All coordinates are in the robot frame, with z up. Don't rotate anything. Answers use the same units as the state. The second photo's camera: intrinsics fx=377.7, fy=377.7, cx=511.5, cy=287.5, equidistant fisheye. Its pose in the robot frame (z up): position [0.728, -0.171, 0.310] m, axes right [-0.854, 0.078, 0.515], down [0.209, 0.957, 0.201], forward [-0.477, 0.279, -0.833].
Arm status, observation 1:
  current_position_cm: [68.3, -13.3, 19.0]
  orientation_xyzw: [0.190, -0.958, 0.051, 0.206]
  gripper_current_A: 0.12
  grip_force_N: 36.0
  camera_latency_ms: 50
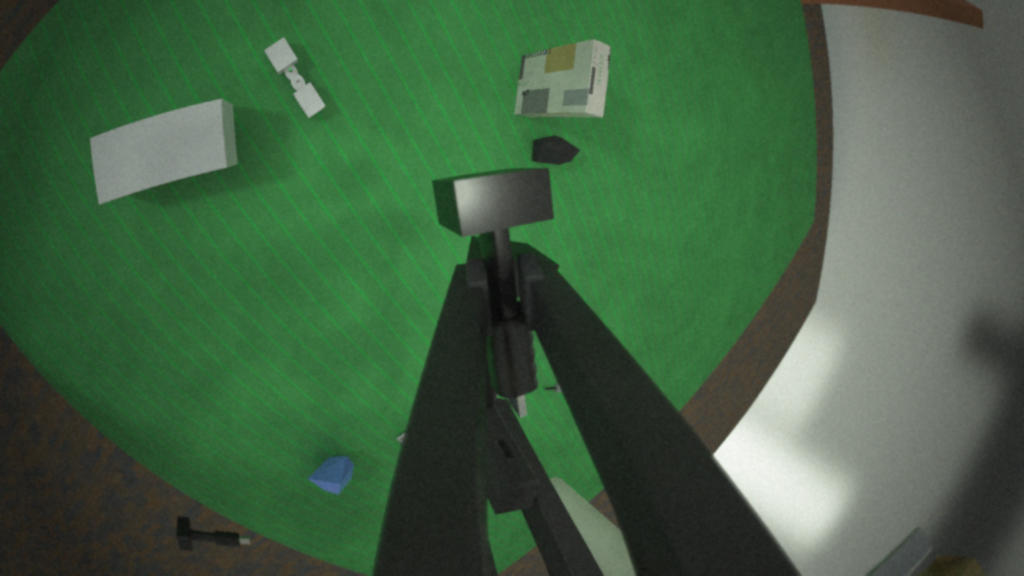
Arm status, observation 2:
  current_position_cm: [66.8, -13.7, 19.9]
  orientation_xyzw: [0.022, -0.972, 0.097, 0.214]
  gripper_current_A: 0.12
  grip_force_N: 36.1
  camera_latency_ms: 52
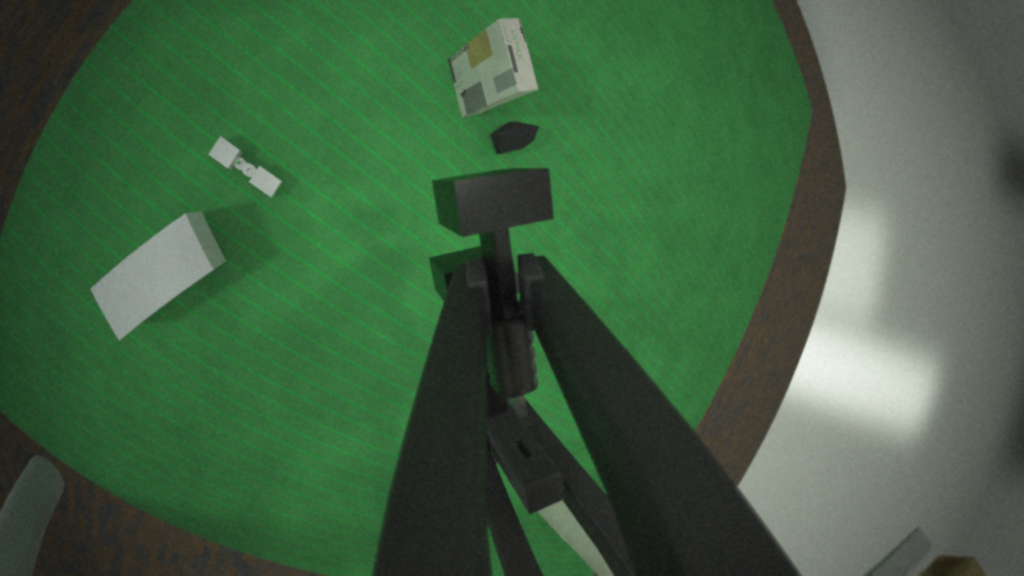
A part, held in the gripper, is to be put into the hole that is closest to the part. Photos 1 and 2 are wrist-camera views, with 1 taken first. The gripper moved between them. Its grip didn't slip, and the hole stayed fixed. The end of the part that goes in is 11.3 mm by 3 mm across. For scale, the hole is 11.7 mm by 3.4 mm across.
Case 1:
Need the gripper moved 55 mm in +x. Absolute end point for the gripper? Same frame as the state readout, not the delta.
[72.3, -13.7, 19.9]
